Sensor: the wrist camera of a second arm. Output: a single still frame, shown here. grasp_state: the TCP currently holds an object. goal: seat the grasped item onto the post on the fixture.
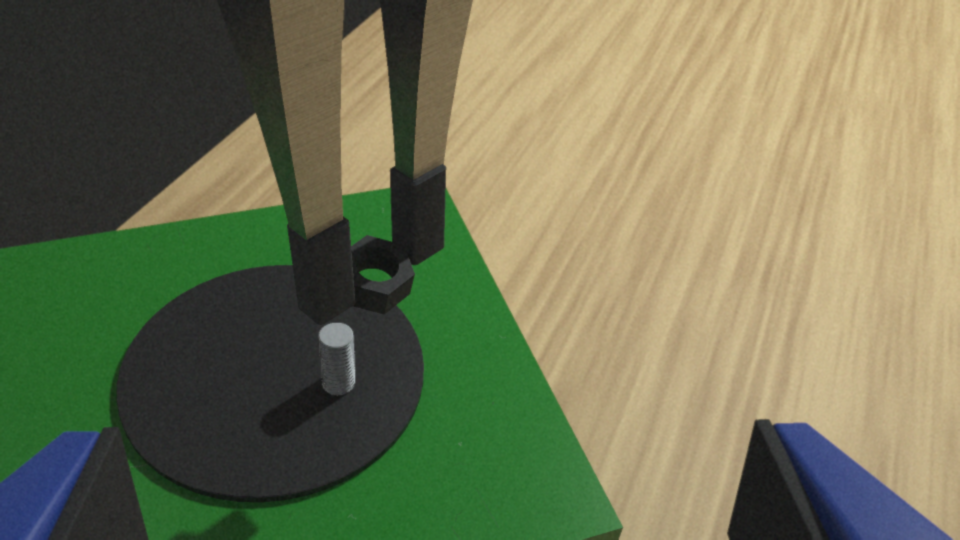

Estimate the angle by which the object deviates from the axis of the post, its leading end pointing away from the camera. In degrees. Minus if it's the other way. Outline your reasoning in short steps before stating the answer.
If it were straight, the object would be seen about 46° from end-on
It's seen about 38° from end-on
Its tail end leans 46 - 38 = 8° towards the camera, so its leading end points away from the camera
Answer: 8

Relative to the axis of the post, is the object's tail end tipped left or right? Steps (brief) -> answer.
Leading end at (373, 285)
10 mm back along its center line: (379, 253)
If it were straight, that would be at (373, 247)
The difference has a component of 5.9 px right
At about 5.34 px/mm, that's 5.9 / 5.34 = 1.1 mm
Its tail end leans asin(1.1 / 10) = 6° that way, so its leading end points left
Answer: right

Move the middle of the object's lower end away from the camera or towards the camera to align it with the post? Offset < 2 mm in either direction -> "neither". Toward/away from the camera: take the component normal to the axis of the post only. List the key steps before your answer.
Leading end at (373, 285), post at (335, 334)
Gap along the axis ≈ 26.0 mm
Pushed straight on, it lands at (374, 370)
Its miss has a component of 37.9 px towards the camera
Scale that way ≈ 3.4 px/mm
Offset = 37.9 / 3.4 = 11.1 mm
Answer: away
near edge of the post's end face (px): (336, 347)
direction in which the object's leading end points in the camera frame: [-0.20, 0.60, 0.77]
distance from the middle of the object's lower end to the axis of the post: 13.9 mm
